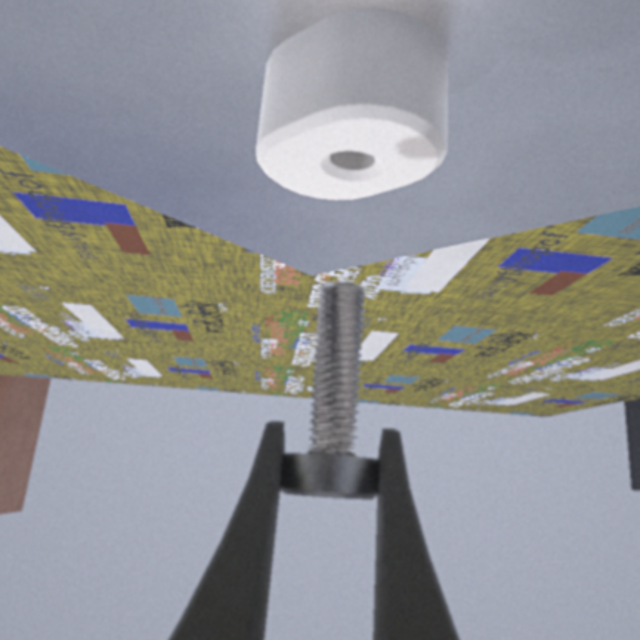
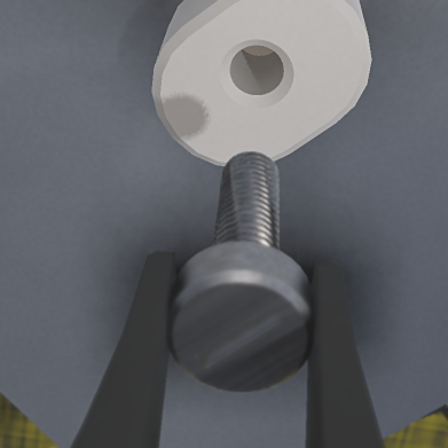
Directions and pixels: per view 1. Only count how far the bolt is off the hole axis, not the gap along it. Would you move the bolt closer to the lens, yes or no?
No
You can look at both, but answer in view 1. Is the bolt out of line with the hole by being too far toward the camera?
Yes
